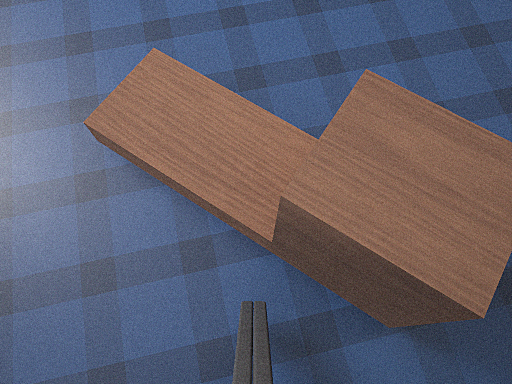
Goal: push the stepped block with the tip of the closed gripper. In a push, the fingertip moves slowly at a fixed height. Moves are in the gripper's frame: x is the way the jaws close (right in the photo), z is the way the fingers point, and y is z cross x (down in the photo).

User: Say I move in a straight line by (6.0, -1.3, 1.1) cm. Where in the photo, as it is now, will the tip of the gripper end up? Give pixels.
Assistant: (393, 269)

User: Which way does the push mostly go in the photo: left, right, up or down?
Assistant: right

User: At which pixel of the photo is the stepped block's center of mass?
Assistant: (319, 190)

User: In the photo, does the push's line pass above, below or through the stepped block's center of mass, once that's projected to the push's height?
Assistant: Below it

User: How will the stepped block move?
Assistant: It slides, and turns counterclockwise by about 15° (seen from above).

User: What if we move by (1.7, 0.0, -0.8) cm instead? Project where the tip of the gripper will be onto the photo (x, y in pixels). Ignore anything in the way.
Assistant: (297, 322)
